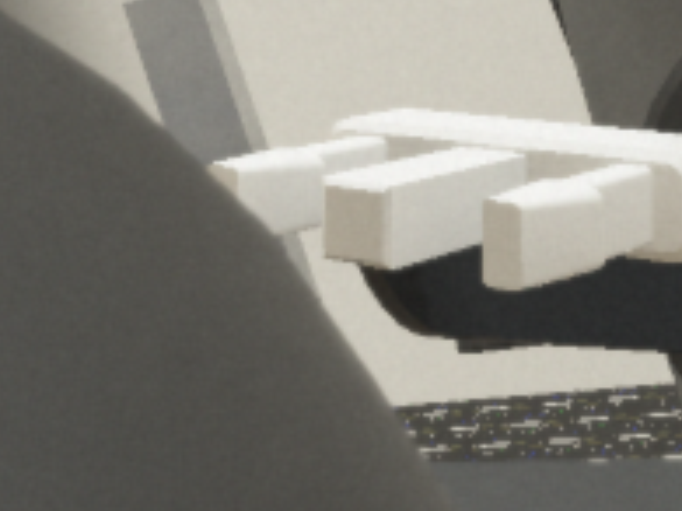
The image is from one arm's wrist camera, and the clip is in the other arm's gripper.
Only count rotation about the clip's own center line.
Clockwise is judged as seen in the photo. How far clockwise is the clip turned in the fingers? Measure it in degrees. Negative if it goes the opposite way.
+18
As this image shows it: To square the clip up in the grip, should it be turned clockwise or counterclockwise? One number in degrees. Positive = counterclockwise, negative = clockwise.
+18
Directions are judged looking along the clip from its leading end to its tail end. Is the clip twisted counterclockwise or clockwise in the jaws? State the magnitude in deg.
clockwise, 18 degrees
